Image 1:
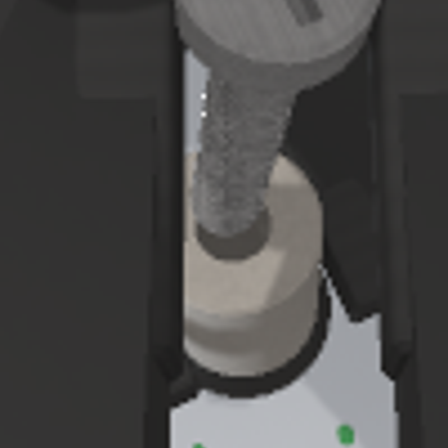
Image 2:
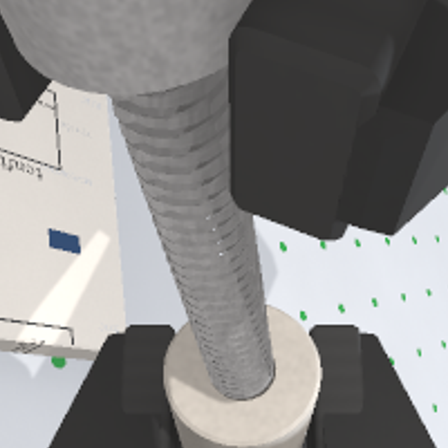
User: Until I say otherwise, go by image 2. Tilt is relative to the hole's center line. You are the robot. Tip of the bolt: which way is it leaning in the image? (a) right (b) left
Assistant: a

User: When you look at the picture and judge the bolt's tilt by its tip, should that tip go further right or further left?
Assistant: The tip should go further left.

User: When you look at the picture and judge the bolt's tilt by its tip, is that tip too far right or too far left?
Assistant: The tip is too far right.

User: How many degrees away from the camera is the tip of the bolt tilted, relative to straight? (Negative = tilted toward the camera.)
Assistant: -2.6°

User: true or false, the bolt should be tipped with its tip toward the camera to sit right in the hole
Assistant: false

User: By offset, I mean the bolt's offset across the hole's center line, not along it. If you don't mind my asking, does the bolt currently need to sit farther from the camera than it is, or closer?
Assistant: farther
